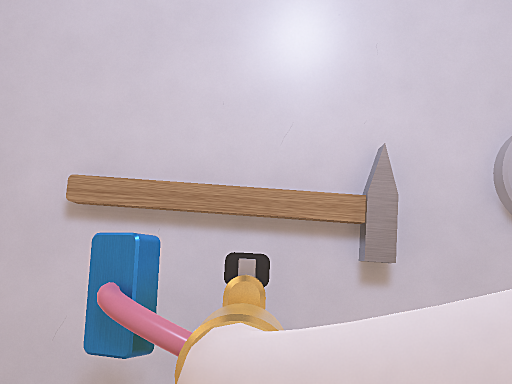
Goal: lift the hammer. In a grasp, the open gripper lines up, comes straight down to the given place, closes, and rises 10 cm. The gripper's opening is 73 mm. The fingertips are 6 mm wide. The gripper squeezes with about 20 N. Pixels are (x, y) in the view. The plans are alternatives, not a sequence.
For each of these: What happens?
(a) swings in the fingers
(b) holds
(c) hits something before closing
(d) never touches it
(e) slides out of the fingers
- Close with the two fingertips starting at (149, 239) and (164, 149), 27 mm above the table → d
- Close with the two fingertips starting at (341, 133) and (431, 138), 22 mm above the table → d
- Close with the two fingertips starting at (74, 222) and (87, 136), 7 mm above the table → a
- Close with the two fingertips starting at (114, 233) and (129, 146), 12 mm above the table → a
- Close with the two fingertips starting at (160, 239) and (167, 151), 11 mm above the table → a
